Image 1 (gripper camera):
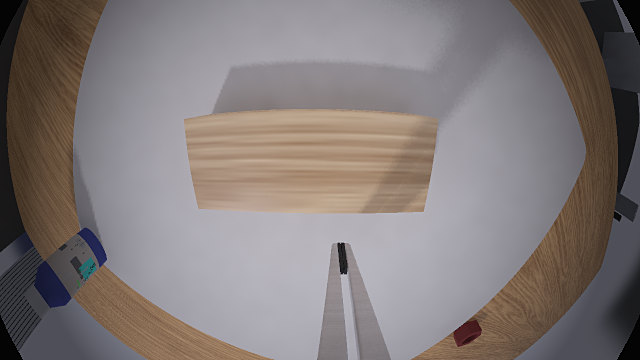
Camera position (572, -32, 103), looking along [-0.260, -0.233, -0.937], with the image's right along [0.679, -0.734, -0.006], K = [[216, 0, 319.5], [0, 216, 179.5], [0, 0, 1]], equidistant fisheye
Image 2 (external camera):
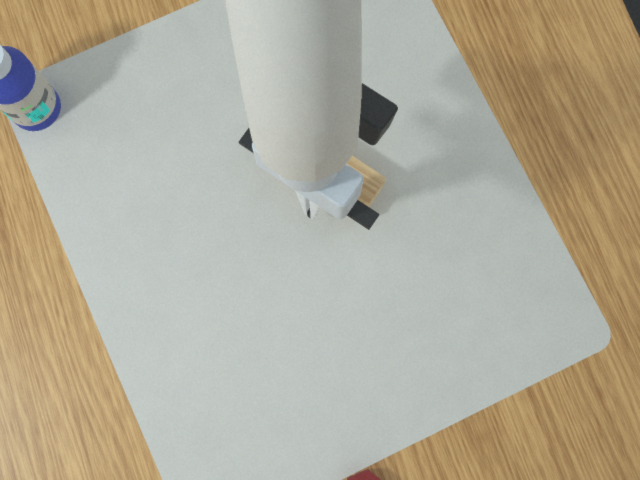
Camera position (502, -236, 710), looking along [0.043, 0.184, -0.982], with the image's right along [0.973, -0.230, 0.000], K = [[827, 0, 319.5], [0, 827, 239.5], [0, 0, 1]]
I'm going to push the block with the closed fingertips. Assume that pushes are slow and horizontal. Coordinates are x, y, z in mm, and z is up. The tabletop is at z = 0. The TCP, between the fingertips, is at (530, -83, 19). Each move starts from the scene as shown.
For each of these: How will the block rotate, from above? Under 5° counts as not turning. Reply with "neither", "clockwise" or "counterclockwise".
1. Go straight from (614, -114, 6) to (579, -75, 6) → neither
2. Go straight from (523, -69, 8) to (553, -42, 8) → neither
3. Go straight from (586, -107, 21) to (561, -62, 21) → neither
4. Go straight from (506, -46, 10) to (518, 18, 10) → clockwise
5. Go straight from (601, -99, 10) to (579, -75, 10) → neither
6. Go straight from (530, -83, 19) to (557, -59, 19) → counterclockwise
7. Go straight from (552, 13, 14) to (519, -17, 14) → counterclockwise
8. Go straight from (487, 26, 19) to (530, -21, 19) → neither
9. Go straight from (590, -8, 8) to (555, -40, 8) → neither
